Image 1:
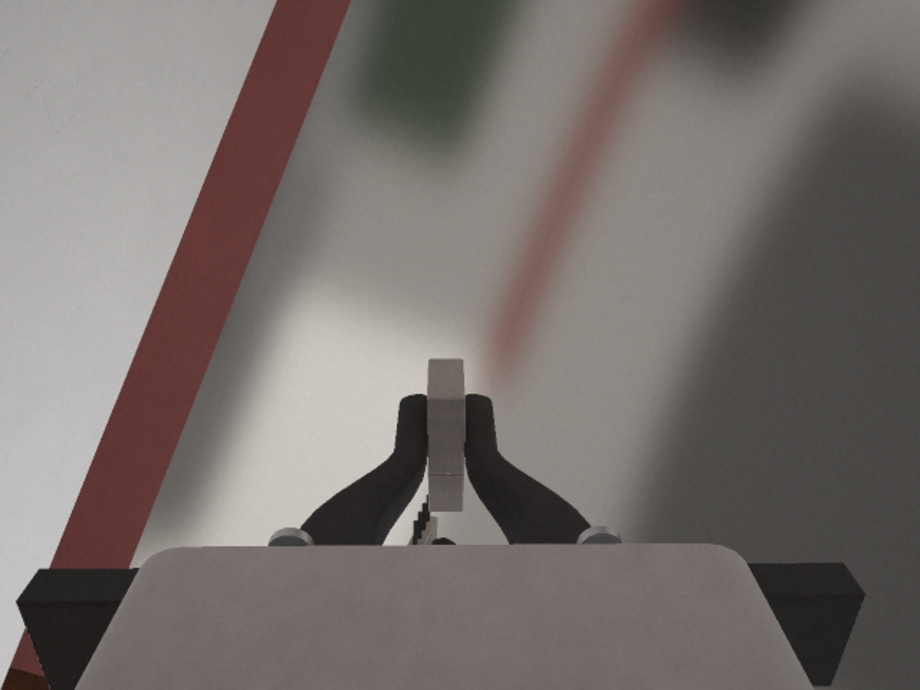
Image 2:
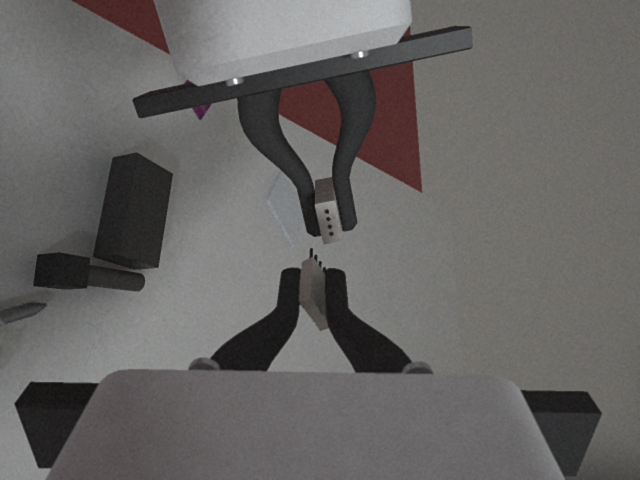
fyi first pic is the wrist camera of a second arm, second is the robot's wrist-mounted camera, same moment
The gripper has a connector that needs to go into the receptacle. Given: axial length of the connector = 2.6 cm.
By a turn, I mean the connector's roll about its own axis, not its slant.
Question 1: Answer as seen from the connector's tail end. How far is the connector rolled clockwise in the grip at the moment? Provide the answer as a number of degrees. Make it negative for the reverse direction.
-31

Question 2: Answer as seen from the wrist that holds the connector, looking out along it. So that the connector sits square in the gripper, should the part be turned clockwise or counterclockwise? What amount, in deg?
clockwise, 31 degrees
